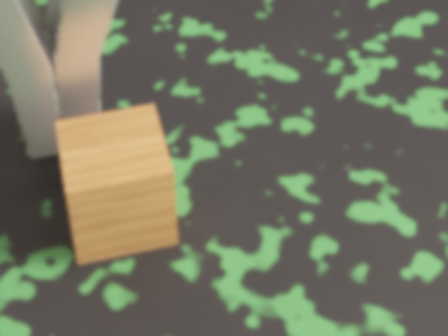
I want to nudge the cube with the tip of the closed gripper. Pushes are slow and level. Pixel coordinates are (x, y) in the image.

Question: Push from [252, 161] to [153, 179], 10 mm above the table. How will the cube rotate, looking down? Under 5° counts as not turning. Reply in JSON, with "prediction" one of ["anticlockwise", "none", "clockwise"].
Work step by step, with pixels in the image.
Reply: In the image, it goes mostly left.
The center of mass is at [116, 182]. Projected to the push's height, it's at [117, 186].
The push's line passes through the center of mass.
Pushing left, through the center of mass, slides it with almost no turn.
Answer: {"prediction": "none"}
